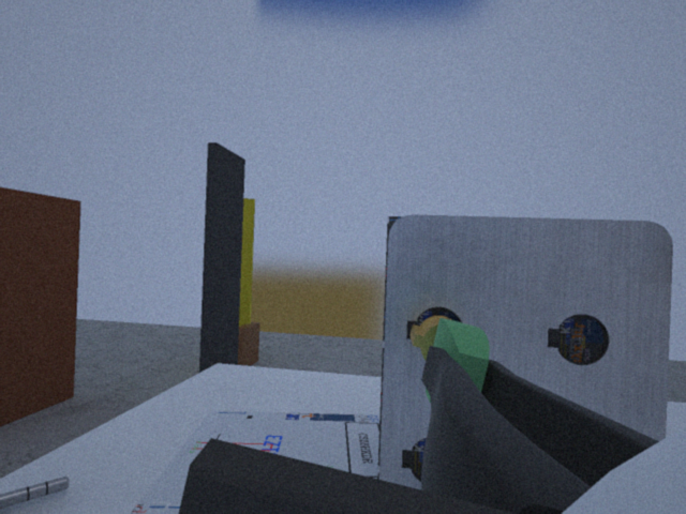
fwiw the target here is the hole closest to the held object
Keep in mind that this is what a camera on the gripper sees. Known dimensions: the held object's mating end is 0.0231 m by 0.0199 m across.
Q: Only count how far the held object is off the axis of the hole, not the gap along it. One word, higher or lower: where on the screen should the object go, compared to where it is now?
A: higher

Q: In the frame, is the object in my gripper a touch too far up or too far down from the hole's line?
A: down

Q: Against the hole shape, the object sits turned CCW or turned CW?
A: CW

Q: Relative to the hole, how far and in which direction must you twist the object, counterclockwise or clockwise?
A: Twist it 10.9° counterclockwise.
